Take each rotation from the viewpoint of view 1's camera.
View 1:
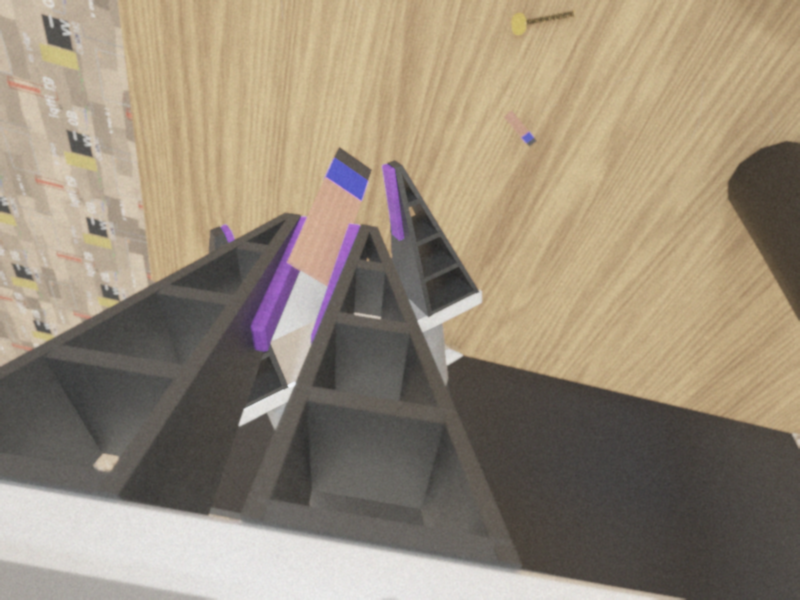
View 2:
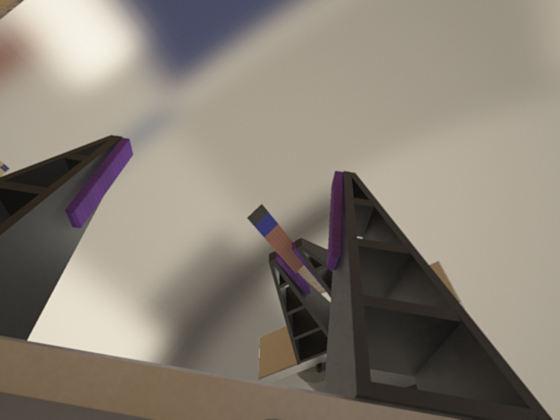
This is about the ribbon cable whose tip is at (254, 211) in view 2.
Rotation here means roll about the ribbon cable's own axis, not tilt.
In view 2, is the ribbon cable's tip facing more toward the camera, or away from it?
toward
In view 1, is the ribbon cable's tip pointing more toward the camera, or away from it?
away
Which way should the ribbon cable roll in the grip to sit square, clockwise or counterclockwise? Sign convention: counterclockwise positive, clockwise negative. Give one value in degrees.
31
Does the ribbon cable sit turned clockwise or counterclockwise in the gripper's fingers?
clockwise
